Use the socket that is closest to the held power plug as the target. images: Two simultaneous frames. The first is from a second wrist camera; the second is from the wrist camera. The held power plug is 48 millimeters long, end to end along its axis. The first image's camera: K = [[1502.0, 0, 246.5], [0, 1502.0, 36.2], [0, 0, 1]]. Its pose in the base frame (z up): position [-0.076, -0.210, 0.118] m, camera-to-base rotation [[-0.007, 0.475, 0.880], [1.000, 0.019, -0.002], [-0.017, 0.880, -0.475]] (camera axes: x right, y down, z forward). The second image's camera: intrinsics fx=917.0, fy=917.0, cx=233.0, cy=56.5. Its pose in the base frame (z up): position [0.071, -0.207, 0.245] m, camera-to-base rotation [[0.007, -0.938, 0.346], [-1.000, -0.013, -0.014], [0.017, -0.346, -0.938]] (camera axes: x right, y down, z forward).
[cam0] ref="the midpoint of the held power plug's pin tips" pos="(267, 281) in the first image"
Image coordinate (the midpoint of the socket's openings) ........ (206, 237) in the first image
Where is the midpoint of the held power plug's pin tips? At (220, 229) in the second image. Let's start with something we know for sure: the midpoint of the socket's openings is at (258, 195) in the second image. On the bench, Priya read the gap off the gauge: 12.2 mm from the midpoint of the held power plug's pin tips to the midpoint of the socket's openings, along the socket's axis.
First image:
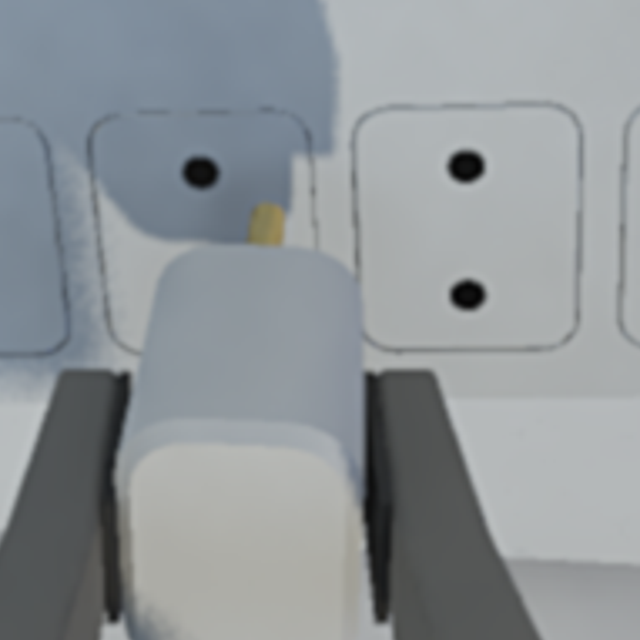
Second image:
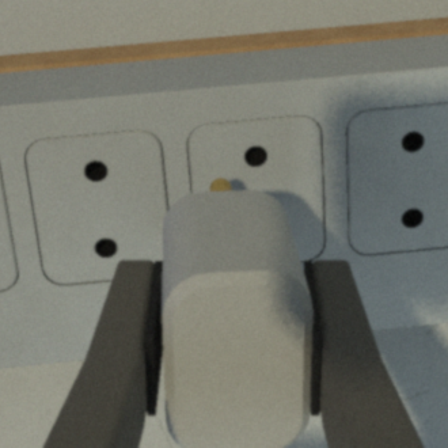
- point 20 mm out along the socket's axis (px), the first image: (189, 317)
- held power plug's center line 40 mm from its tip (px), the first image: (244, 507)
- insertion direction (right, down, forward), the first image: [0.08, -0.36, 0.93]
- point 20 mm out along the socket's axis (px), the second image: (268, 244)
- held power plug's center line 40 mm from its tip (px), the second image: (235, 340)
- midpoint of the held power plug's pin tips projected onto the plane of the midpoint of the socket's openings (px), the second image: (217, 200)
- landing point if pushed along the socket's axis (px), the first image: (273, 233)
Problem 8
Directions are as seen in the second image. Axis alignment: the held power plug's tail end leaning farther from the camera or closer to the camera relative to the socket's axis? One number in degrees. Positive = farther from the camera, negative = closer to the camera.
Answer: -4
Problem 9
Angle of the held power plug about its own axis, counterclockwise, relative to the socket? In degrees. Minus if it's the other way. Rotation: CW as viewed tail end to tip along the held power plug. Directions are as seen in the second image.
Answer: -4
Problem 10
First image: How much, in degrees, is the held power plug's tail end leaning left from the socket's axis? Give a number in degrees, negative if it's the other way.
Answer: -1
